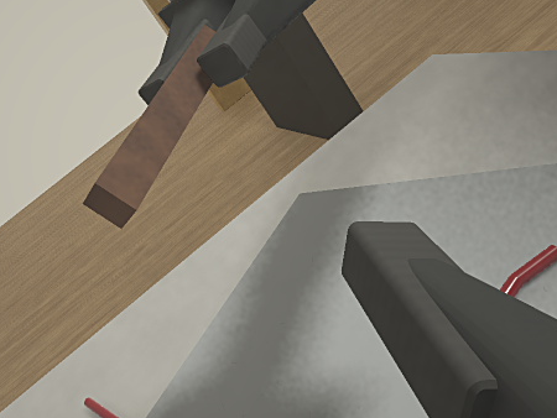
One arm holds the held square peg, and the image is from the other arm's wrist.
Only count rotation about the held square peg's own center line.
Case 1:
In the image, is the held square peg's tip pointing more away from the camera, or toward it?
Toward

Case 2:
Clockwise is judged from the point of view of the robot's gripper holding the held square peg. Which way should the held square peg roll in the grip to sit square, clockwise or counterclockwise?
Counterclockwise

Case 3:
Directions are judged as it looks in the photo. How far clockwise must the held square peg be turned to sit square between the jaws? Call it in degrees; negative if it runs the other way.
22
